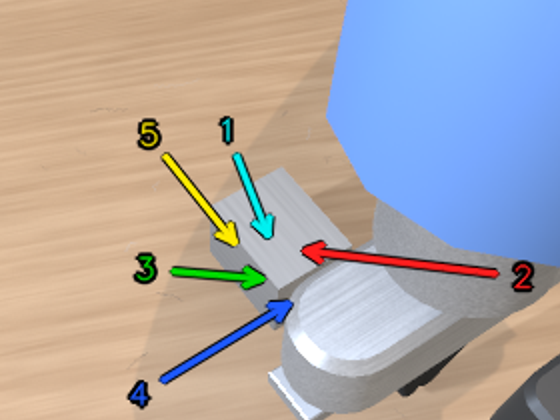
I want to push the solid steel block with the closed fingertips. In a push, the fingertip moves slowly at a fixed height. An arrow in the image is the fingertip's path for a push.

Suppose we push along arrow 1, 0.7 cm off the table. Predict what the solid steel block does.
It slides along with almost no turn.
